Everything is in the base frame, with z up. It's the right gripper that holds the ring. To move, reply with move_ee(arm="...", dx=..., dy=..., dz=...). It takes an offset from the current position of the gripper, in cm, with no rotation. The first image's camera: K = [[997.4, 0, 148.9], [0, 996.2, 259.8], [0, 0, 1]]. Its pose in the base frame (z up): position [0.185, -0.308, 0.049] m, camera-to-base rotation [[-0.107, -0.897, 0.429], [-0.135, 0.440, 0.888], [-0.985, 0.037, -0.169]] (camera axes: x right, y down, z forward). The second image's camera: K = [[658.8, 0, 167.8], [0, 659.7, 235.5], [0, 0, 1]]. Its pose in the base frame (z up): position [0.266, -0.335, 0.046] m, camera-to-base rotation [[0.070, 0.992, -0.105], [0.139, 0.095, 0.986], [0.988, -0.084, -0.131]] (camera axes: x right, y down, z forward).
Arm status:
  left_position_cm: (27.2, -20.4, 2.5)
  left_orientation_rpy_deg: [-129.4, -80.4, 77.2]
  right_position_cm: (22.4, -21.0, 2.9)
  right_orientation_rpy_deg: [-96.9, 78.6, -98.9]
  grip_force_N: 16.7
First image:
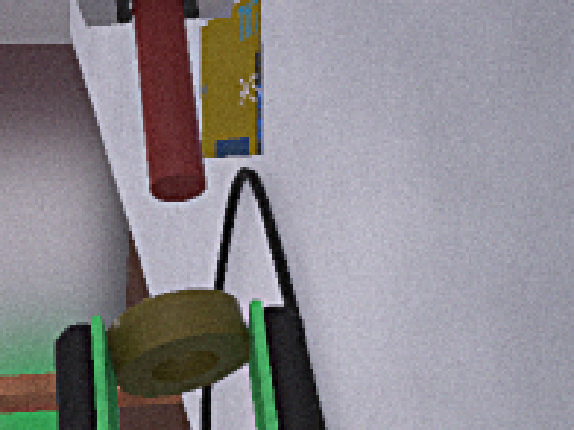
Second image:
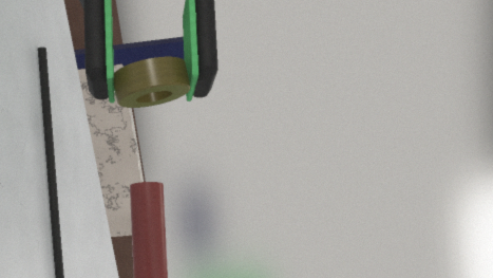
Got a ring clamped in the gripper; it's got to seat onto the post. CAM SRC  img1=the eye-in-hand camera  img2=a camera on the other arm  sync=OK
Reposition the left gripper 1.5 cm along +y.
move_ee(arm="left", dx=0.0, dy=1.5, dz=0.0)

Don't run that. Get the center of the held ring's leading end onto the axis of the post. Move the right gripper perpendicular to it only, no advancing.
move_ee(arm="right", dx=0.0, dy=0.1, dz=-0.3)
